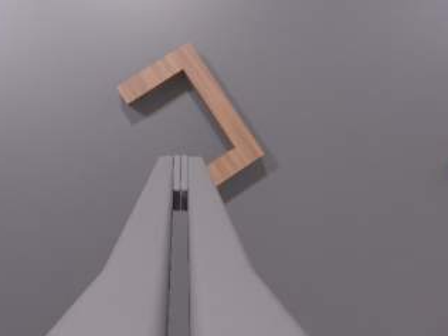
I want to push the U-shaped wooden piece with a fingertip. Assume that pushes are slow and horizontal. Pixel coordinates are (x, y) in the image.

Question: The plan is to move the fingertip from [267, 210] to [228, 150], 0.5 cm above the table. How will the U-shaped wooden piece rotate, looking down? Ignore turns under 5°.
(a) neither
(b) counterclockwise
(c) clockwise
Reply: a
